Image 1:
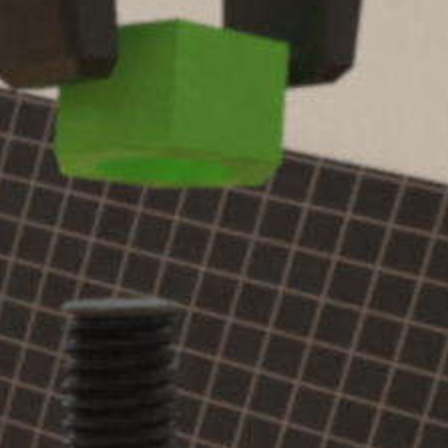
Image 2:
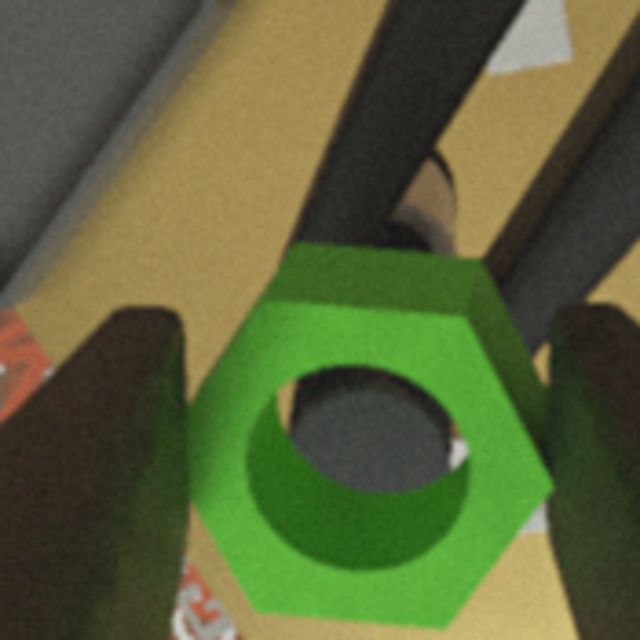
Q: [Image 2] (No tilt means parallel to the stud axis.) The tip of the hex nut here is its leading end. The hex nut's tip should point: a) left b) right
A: a

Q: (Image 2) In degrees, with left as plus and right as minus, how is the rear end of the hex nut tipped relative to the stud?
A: +6°

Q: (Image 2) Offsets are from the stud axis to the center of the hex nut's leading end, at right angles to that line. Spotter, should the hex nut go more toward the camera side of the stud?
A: No

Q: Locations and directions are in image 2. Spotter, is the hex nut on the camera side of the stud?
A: Yes

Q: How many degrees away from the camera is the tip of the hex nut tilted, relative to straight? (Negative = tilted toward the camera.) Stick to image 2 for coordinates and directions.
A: -4°

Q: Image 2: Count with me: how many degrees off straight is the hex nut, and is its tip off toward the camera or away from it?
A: 4 degrees, toward the camera.

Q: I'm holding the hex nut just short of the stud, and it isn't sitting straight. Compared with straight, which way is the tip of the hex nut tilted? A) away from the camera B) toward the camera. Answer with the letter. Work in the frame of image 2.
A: B

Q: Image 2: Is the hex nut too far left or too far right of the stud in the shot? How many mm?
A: Right, 0.6 mm

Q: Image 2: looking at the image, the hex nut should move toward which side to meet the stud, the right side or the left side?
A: the left side
